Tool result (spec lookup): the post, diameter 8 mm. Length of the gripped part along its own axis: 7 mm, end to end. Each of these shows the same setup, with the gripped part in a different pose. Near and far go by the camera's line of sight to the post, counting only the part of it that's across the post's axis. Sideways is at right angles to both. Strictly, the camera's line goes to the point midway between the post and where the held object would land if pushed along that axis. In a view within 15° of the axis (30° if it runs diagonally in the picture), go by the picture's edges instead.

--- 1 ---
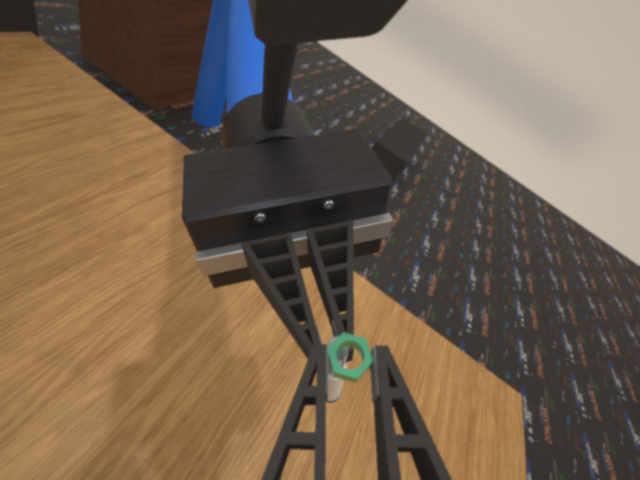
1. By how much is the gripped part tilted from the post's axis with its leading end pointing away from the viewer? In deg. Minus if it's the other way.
+2
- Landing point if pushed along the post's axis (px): (348, 363)
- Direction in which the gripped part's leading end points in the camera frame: [0.01, 0.58, 0.82]

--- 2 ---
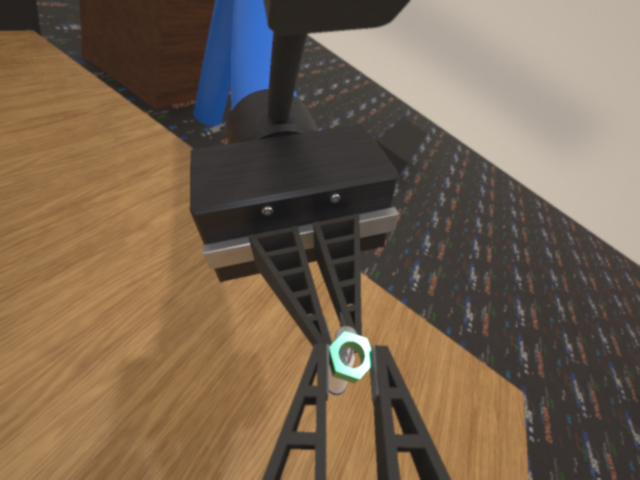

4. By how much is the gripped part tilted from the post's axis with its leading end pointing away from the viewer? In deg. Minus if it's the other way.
-2
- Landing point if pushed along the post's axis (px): (346, 362)
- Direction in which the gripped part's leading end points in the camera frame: [-0.15, 0.60, 0.79]

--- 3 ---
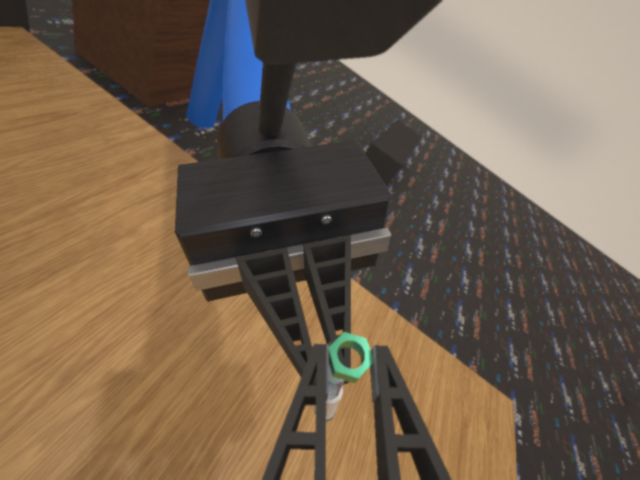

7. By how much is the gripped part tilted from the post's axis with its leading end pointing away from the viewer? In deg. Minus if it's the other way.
-1
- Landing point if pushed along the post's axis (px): (346, 365)
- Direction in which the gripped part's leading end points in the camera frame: [-0.08, 0.60, 0.80]

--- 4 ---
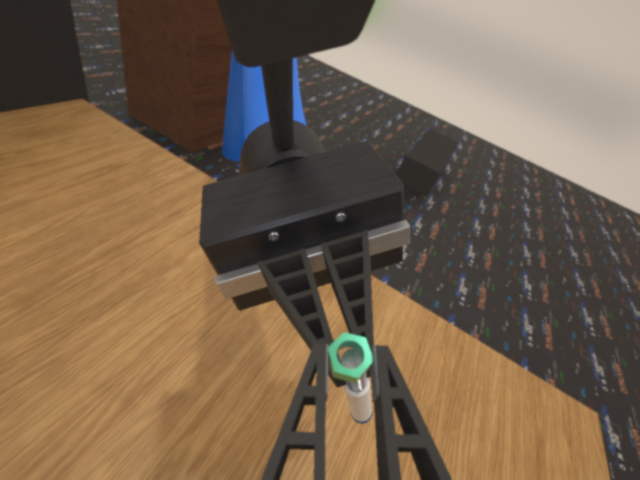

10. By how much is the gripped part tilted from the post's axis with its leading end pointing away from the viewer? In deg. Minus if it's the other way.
+5
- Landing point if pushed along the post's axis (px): (348, 362)
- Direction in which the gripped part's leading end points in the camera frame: [-0.01, 0.60, 0.80]

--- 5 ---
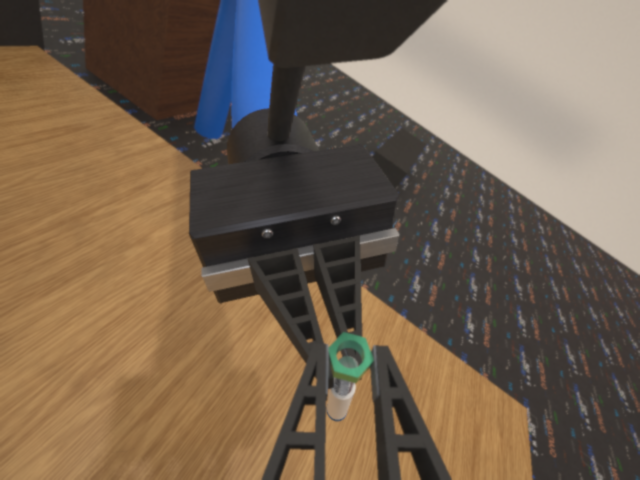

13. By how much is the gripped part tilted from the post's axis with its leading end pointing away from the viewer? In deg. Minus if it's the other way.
0
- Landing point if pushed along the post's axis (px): (347, 366)
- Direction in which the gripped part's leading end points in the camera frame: [-0.01, 0.62, 0.78]

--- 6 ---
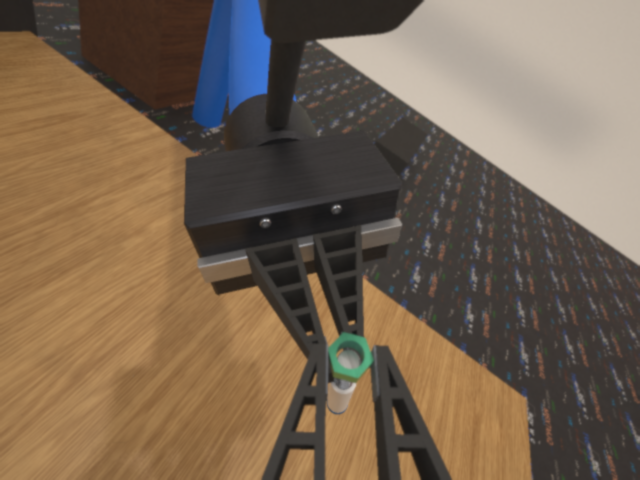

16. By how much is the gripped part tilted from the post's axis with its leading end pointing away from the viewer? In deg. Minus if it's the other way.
0
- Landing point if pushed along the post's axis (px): (348, 361)
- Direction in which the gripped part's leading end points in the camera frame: [-0.01, 0.60, 0.80]

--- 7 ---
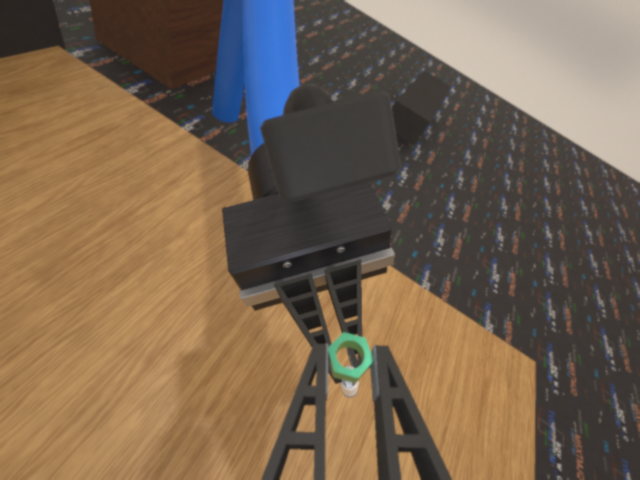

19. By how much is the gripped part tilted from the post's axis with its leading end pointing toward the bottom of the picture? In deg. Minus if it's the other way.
+7
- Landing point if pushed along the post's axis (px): (349, 382)
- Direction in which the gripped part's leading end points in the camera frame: [-0.01, 0.60, 0.80]

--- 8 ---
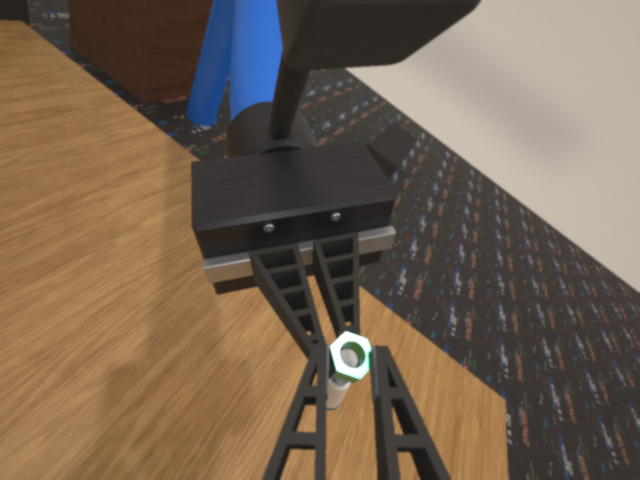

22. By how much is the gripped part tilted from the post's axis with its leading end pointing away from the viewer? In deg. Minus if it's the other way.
-4
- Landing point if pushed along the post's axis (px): (343, 369)
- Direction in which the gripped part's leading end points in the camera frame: [-0.22, 0.59, 0.78]
